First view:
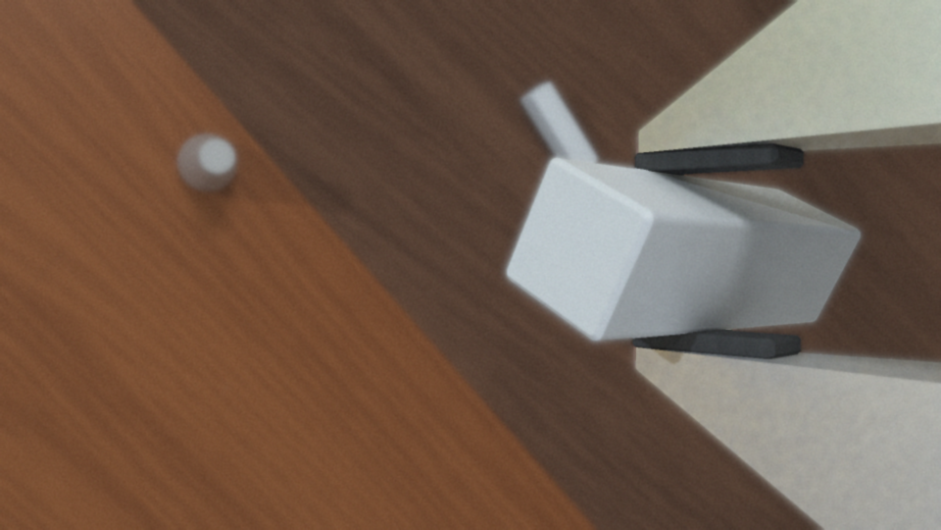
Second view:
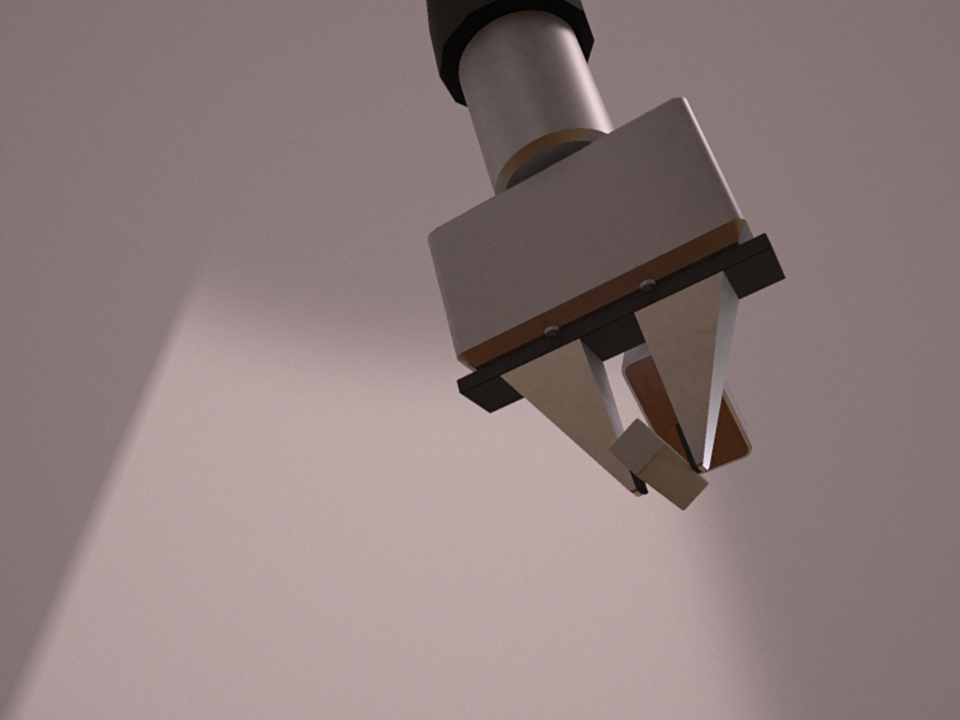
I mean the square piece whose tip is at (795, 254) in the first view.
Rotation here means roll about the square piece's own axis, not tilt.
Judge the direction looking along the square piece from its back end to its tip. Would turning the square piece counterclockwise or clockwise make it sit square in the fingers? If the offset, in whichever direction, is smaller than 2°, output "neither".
Counterclockwise
